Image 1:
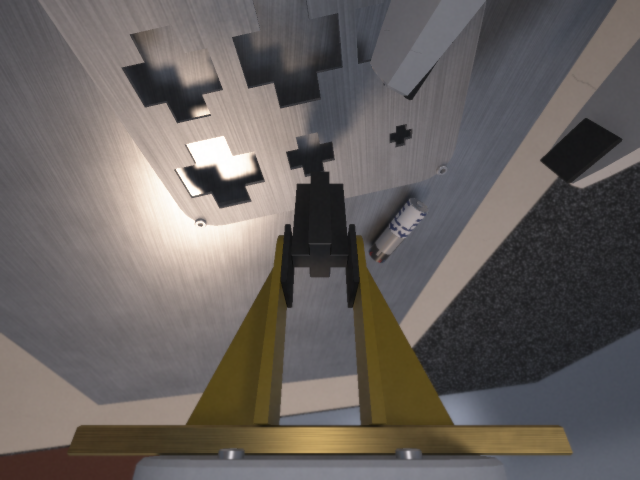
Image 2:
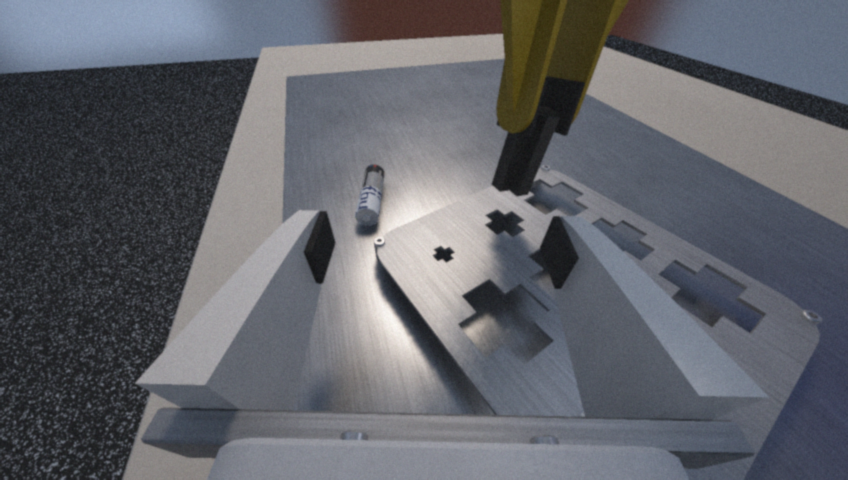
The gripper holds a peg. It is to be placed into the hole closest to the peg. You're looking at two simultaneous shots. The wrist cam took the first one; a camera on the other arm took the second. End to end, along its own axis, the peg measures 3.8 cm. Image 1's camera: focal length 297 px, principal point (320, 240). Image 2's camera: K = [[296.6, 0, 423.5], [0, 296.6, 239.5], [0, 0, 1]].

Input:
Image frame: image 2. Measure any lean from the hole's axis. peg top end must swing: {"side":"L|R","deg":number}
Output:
{"side":"L","deg":5}
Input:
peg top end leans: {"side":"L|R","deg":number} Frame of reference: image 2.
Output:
{"side":"R","deg":5}
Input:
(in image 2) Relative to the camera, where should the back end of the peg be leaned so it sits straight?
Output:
Toward the camera
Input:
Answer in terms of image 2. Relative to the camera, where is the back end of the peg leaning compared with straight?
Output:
Away from the camera
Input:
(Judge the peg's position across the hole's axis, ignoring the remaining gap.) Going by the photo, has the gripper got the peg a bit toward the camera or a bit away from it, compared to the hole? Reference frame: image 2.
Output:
A bit away from the camera, 1.2 mm.
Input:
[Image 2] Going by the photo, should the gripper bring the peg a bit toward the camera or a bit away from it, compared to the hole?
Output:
A bit toward the camera, 1.2 mm.
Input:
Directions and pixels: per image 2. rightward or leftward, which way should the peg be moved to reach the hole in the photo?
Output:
rightward
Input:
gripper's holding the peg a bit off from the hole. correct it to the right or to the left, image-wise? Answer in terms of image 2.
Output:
to the right
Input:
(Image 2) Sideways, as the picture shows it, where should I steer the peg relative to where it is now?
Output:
Further right
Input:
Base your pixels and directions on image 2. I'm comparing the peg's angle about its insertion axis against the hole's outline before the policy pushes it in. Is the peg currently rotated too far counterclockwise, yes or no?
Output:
No.
